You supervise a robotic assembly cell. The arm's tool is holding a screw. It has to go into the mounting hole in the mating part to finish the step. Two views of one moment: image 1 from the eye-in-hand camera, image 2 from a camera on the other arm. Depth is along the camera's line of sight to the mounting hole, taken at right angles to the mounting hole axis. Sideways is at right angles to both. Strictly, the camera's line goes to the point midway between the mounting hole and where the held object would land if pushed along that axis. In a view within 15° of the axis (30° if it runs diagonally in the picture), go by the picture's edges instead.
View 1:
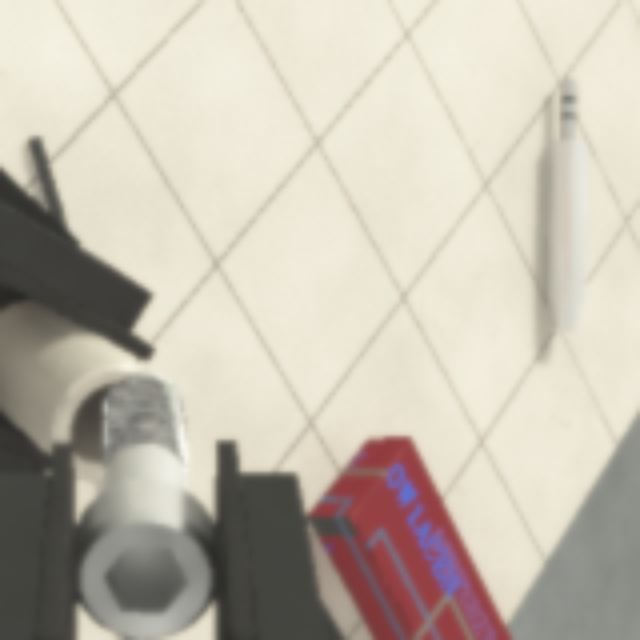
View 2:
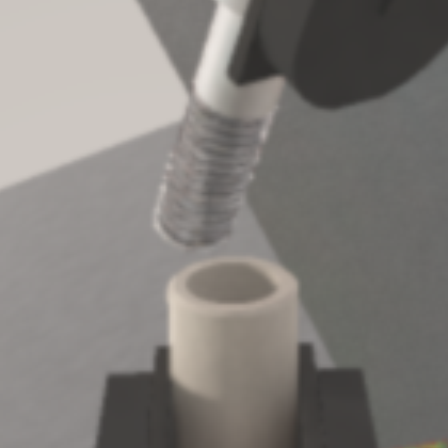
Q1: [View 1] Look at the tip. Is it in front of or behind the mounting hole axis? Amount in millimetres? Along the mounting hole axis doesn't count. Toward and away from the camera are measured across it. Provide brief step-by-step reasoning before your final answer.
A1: View 1: tip at (144, 407), mounting hole at (113, 426)
View 2: tip at (191, 225), mounting hole at (233, 282)
Let g be the gap along the axis, d the offset away from view 1's camera, and s the offset downward in view 1
s ≈ -2.6 mm
In view 1 it looks 0.9 mm out along the axis: 0.54 g + 0.84 d + 0.01 s = 0.9
In view 2 it looks 4.3 mm out along the axis: 0.9 g + 0.44 d - 0.07 s = 4.3
Solving: g = 5.9 mm, d = -2.7 mm
=> 2.7 mm in front
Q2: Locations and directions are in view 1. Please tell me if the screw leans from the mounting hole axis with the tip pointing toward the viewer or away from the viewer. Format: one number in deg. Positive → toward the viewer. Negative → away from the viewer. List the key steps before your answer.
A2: Tip at (144, 407)
20 mm back along its center line: (145, 524)
If it were straight, that would be at (271, 508)
The difference has a component of 71.1 px toward the viewer
At about 12.27 px/mm, that's 71.1 / 12.27 = 5.8 mm
Its rear end leans asin(5.8 / 20) = 17° that way, so its tip points away from the viewer
=> -17
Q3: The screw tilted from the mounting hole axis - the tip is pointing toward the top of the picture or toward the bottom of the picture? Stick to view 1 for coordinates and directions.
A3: up
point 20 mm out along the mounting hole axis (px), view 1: (231, 525)
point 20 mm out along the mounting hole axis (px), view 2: (227, 33)
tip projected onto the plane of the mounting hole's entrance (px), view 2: (194, 296)
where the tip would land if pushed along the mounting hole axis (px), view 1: (112, 381)
